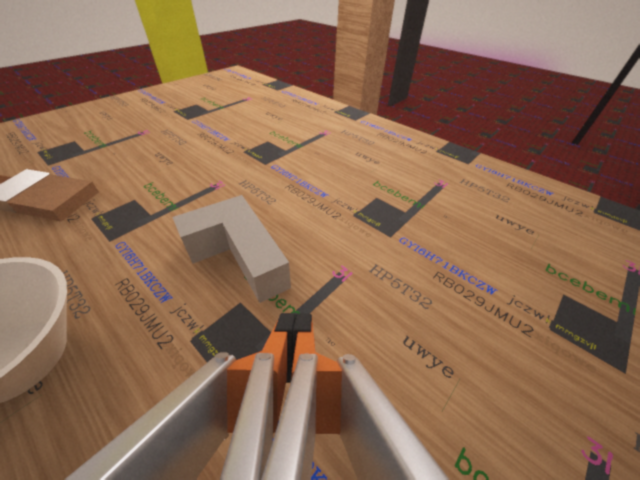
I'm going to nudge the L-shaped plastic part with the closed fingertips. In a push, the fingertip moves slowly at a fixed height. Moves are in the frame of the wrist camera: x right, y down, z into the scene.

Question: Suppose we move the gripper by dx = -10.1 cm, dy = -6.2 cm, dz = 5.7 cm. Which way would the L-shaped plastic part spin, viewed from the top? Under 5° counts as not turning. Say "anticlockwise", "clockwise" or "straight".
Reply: clockwise

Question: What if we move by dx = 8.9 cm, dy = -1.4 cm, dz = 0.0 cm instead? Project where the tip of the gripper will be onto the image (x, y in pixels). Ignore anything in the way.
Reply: (463, 309)

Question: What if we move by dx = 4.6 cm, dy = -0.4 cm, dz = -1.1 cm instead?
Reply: (386, 336)

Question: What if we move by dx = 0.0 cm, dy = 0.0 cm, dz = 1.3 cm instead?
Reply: (297, 329)
